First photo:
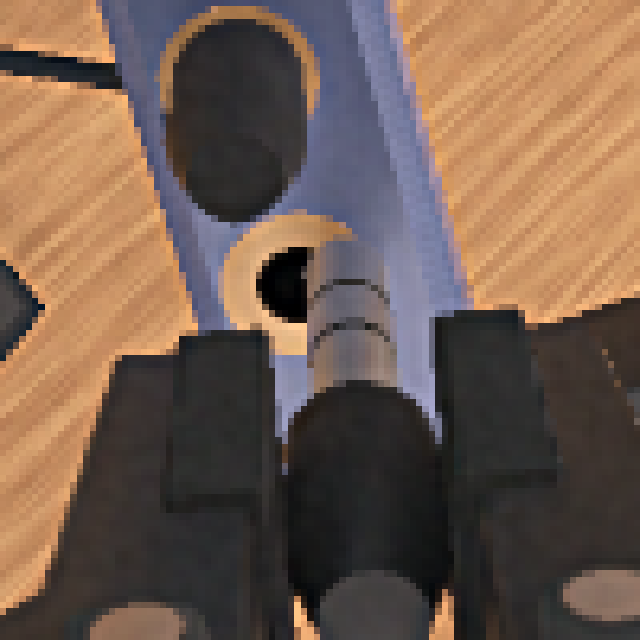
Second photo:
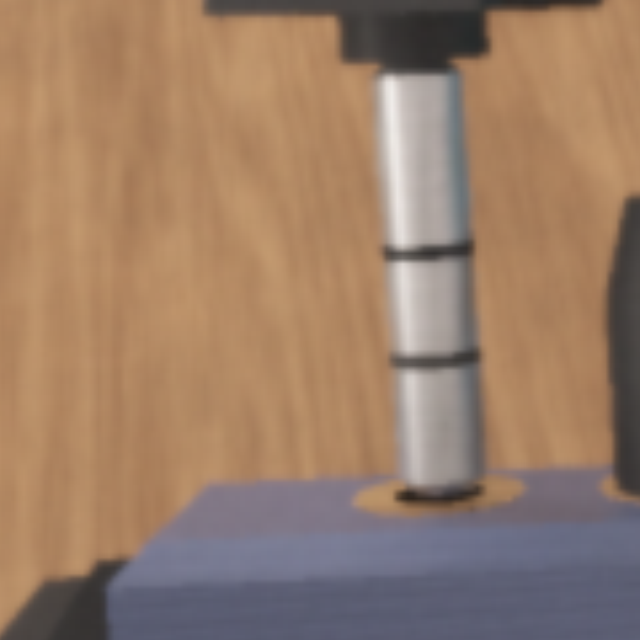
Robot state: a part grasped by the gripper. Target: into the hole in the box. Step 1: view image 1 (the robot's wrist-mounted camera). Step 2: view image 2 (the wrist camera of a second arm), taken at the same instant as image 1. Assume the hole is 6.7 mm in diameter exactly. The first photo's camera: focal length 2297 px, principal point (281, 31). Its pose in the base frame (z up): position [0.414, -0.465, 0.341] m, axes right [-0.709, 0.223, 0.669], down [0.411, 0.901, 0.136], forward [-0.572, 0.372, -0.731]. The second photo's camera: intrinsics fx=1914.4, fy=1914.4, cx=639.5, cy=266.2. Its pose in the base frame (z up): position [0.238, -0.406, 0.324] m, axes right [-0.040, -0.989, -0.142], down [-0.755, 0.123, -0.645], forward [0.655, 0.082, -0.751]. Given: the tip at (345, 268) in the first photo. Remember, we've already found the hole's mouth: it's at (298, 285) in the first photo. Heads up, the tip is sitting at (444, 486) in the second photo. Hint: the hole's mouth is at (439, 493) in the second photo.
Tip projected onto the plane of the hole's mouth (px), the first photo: (344, 261)
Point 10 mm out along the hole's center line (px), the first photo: (300, 339)
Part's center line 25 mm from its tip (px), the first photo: (357, 415)
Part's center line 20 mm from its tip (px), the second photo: (425, 205)

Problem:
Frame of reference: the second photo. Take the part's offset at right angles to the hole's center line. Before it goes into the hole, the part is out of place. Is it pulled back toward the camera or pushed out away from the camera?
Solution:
Pulled back
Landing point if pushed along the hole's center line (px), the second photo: (446, 507)
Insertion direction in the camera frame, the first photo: [-0.01, -0.30, 0.95]
